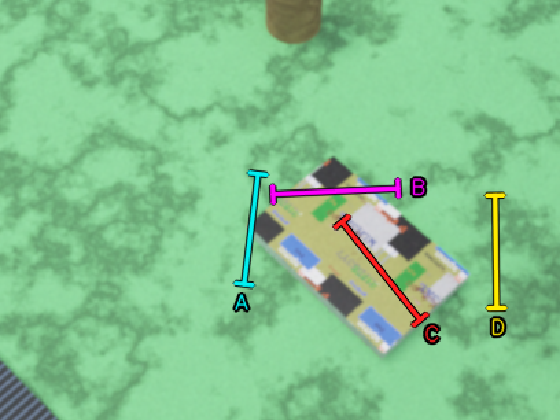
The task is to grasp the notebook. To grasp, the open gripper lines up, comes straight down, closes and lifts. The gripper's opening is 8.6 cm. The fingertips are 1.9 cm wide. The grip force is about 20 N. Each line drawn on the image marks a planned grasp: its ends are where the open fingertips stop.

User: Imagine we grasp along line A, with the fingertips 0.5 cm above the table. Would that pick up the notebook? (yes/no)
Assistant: no
